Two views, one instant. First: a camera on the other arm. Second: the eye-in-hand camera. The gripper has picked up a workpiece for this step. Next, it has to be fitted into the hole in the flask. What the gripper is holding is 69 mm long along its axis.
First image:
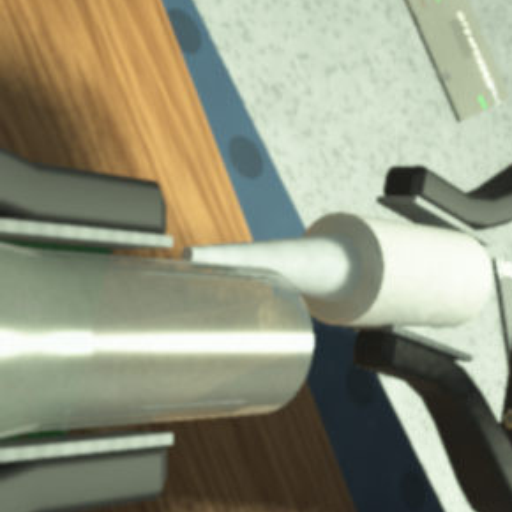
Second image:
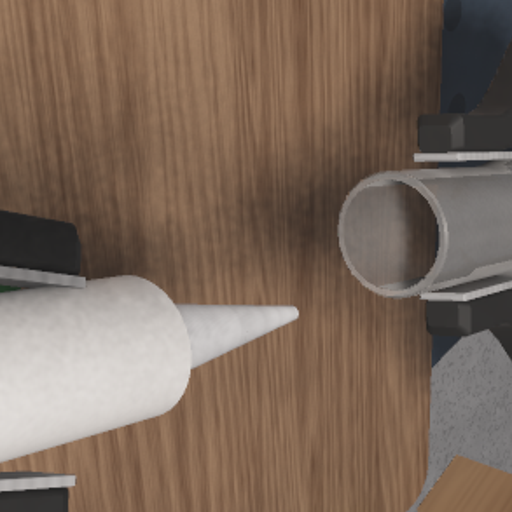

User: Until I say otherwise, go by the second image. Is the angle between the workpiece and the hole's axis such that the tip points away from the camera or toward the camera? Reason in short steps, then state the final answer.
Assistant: If it were straight, the workpiece would be seen about 37° from end-on
It's seen about 40° from end-on
Its back end leans 40 - 37 = 3° away from the camera, so its tip points toward the camera
Final answer: Toward

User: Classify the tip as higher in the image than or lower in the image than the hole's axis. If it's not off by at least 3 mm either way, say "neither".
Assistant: Lower

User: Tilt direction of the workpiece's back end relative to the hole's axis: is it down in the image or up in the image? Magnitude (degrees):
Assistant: 0°

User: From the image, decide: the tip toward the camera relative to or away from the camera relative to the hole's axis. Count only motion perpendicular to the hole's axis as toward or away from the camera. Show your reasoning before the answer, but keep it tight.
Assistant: The second image: tip at (292, 312), hole at (390, 235)
The first image: tip at (187, 254), hole at (258, 340)
Let g be the gap along the axis, d the offset away from the second image's camera, and s the offset downward in the second image
s ≈ 9.3 mm
In the second image it looks 17.8 mm out along the axis: 0.53 g + 0.85 d - 0.04 s = 17.8
In the first image it looks -9.8 mm out along the axis: 0.71 g - 0.7 d + 0.13 s = -9.8
Solving: g = 3.5 mm, d = 19.2 mm
Final answer: Away
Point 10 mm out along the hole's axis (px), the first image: (309, 340)
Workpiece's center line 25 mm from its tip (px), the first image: (303, 265)
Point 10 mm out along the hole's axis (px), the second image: (355, 240)
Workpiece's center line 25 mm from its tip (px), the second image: (181, 337)
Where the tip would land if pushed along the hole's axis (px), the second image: (305, 310)
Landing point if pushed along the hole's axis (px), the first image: (168, 253)
